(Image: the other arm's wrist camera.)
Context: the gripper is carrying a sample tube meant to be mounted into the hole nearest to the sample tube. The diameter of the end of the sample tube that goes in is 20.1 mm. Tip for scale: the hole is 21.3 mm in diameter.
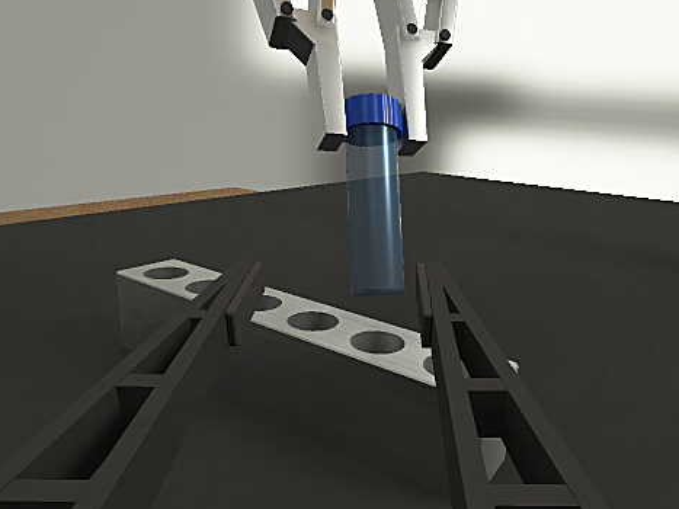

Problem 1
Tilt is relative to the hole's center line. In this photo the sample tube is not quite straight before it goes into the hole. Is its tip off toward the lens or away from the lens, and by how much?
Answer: Toward the lens, 24°
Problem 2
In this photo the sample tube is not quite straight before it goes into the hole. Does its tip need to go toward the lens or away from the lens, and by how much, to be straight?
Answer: Away from the lens, 24°
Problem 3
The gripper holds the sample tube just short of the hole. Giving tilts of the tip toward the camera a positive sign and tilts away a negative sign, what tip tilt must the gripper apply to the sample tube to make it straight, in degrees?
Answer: -24°
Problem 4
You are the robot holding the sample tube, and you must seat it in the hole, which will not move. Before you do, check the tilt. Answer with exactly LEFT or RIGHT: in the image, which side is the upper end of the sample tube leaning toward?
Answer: LEFT
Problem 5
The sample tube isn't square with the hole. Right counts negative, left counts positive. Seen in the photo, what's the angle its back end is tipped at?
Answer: 7°
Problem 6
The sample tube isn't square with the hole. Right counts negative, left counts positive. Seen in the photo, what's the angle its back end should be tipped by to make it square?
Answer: -7°
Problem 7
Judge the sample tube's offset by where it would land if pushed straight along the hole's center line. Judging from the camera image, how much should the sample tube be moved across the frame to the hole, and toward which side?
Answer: 1.0 mm toward the right
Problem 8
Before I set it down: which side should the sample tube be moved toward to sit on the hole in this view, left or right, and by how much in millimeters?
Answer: Right, 1.0 millimeters
